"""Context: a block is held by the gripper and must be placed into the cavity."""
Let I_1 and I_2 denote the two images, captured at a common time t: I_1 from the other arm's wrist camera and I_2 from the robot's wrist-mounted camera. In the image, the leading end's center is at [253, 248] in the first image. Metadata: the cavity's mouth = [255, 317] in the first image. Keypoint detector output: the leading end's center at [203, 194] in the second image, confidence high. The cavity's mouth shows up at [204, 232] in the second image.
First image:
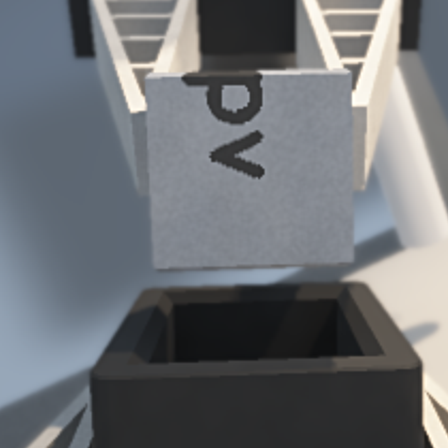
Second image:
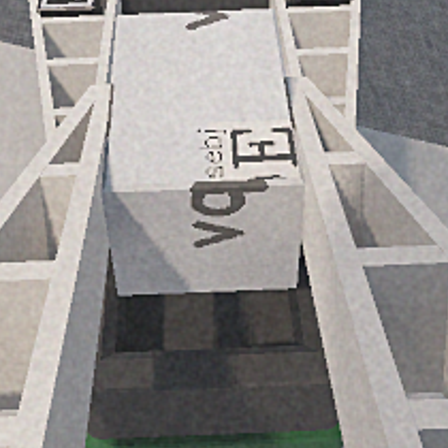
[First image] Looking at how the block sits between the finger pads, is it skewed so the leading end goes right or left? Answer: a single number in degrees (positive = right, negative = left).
0
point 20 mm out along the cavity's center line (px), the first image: [252, 194]
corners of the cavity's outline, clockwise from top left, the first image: [172, 293], [336, 288], [369, 351], [143, 359]
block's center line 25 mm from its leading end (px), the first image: [249, 89]
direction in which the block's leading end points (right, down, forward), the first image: [0.02, 0.99, 0.13]
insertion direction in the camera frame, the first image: [0.02, 0.99, 0.13]
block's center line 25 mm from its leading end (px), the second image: [199, 94]
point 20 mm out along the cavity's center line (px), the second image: [202, 162]
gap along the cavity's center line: 1.1 cm
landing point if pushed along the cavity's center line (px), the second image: [204, 232]
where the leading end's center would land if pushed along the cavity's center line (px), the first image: [255, 317]
